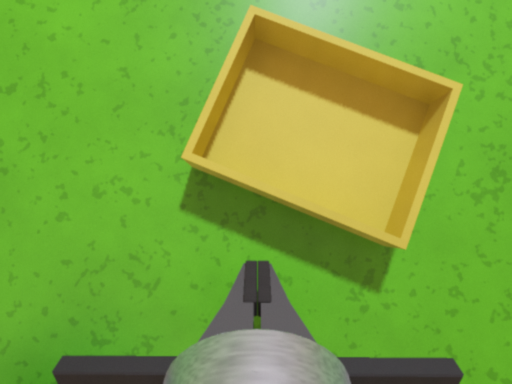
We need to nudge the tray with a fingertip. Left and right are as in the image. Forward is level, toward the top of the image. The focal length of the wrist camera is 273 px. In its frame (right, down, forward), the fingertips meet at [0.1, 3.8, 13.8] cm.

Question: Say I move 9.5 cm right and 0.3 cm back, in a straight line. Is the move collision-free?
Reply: Yes.

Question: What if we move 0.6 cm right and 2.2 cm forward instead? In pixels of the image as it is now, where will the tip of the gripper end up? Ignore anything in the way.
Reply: [269, 224]

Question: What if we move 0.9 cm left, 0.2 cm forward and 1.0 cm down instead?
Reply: [240, 261]
